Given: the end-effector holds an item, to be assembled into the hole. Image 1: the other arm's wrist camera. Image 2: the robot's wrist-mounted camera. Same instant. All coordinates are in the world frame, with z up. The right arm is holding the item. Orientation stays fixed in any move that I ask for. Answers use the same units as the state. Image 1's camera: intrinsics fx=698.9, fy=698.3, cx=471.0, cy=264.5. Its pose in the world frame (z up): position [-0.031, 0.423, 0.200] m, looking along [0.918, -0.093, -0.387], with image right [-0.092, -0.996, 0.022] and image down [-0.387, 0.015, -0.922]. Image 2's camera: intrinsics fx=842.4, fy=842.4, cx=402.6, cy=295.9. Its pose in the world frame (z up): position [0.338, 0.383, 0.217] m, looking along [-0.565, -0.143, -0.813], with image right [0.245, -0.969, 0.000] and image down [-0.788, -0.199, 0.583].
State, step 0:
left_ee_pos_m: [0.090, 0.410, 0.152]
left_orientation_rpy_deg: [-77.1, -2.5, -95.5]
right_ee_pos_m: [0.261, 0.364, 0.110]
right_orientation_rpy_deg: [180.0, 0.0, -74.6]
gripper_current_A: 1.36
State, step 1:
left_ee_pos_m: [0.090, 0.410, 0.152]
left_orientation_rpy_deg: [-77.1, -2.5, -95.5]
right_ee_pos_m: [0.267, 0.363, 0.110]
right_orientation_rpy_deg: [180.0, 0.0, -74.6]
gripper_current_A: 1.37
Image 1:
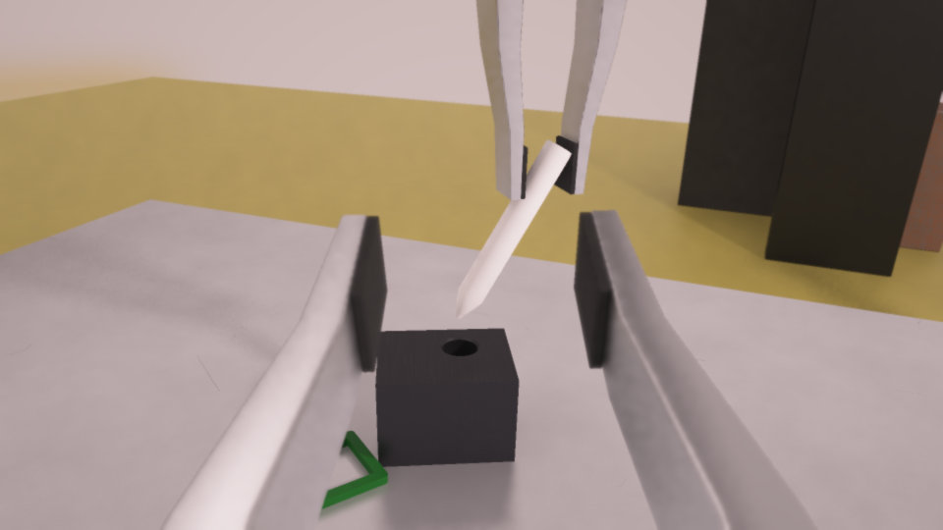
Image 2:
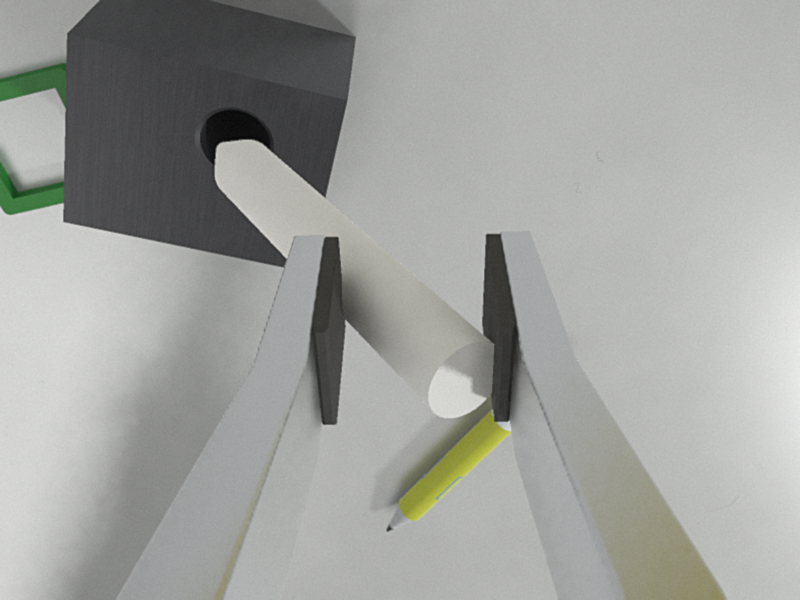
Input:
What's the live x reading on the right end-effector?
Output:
0.267

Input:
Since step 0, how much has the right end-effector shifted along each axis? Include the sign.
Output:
[0.006, -0.001, 0.000]

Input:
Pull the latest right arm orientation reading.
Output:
[180.0, 0.0, -74.6]

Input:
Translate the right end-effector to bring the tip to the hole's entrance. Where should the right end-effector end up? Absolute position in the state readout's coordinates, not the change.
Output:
[0.262, 0.362, 0.097]
